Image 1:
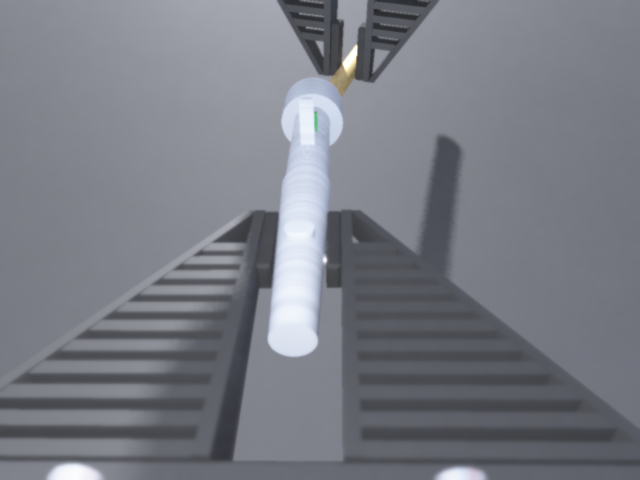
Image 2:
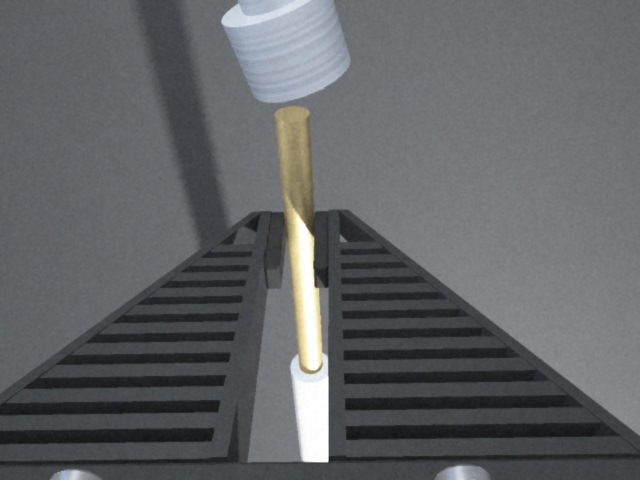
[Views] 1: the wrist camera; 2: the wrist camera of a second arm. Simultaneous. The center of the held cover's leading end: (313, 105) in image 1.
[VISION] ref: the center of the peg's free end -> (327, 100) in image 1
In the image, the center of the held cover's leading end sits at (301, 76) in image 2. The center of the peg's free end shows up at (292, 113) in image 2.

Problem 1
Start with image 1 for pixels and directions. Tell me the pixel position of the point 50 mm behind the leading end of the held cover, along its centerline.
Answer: (303, 215)
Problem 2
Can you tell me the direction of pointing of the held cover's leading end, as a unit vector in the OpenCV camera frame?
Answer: [0.02, -0.61, 0.79]
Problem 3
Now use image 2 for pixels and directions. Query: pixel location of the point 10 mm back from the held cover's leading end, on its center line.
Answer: (276, 7)
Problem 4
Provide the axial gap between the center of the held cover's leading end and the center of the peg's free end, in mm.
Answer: 6 mm
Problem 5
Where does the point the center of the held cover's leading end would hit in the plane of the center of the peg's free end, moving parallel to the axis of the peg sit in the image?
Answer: (303, 116)
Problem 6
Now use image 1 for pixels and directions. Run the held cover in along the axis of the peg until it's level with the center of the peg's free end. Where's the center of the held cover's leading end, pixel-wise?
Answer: (320, 95)
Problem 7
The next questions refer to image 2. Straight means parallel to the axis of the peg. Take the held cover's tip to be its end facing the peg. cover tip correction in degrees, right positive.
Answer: -16
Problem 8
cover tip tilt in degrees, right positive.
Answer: 16
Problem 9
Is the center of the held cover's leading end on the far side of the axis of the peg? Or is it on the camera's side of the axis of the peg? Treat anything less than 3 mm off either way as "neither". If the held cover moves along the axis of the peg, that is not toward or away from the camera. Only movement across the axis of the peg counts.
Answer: neither
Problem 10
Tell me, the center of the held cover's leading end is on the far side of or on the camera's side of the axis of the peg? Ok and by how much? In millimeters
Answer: Camera's side, 1 mm
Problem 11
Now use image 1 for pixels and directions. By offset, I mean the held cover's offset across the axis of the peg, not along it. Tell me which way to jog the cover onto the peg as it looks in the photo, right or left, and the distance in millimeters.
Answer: Right, 2 millimeters
